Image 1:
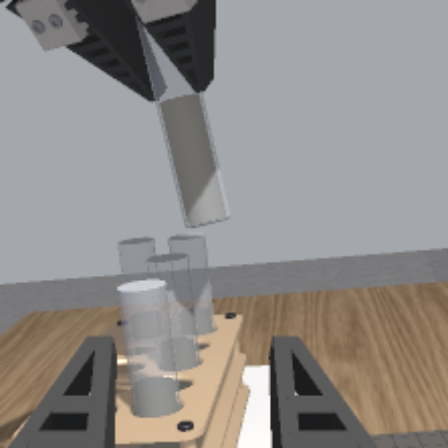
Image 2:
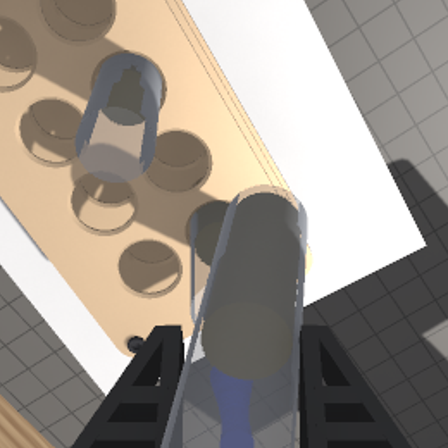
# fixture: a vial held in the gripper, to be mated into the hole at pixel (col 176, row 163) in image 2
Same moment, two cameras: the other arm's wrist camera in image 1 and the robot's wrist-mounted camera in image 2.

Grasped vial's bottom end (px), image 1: (208, 223)
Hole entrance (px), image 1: (169, 383)
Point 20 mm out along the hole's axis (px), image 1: (162, 328)
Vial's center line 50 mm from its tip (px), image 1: (173, 72)
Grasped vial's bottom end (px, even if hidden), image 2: (266, 221)
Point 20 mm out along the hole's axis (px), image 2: (175, 194)
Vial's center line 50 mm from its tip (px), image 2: (240, 376)
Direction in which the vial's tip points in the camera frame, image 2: [0.10, -0.47, 0.88]
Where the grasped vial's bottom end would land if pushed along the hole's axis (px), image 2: (247, 127)
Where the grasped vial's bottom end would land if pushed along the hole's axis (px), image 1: (225, 381)
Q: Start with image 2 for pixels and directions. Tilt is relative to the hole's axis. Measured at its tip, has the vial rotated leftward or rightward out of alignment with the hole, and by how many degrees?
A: Rightward, 8.7°
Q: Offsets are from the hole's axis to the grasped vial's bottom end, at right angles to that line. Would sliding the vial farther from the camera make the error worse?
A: No
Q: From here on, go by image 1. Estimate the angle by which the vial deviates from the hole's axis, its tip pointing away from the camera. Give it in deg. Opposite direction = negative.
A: -5.6
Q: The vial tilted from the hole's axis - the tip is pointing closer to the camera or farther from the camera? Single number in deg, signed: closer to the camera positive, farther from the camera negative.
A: +5.6
